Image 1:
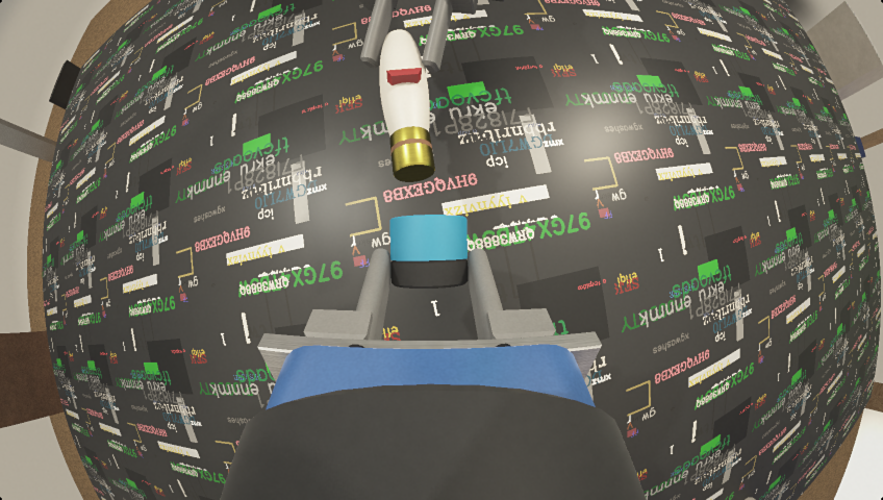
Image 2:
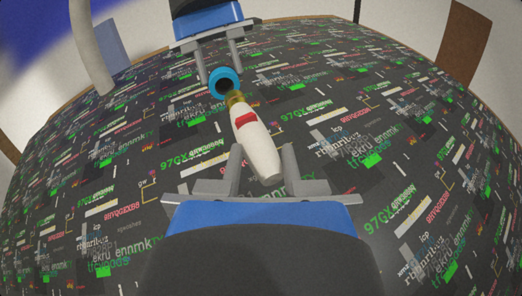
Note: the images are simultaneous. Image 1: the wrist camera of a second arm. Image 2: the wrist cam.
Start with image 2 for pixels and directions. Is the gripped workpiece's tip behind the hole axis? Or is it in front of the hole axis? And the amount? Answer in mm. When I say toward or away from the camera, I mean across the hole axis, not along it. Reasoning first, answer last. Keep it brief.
Image 2: tip at [233, 97], hole at [224, 86]
Image 1: tip at [414, 173], hole at [428, 218]
Let g be the gap along the axis, d the offset away from image 2's camera, and s the offset to the right in image 2
s ≈ 5.5 mm
In image 2 it looks 10.8 mm out along the axis: 0.4 g + 0.91 d - 0.04 s = 10.8
In image 1 it looks 18.2 mm out along the axis: 1.0 g - 0.09 d - 0.01 s = 18.2
Solving: g = 18.6 mm, d = 3.9 mm
Final answer: behind, 3.9 mm

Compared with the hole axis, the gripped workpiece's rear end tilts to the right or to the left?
right

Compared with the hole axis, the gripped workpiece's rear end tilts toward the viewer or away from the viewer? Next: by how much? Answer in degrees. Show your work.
If it were straight, the gripped workpiece would be seen about 28° from end-on
It's seen about 40° from end-on
Its rear end leans 40 - 28 = 12° away from the viewer, so its tip points toward the viewer
Final answer: away, 12 degrees
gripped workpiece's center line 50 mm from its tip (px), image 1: [403, 81]
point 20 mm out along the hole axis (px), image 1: [427, 167]
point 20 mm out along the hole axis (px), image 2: [226, 95]
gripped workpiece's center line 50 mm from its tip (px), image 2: [254, 139]
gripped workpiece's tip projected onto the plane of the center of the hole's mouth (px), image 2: [231, 88]
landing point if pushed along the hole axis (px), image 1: [415, 219]

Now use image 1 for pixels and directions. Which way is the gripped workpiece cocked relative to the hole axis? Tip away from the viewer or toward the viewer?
toward

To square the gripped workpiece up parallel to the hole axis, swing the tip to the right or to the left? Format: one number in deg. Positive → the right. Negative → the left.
-6

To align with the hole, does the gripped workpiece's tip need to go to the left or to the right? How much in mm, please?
right, 5.1 mm

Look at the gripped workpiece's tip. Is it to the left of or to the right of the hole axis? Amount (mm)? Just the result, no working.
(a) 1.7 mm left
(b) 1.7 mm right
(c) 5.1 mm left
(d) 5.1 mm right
c
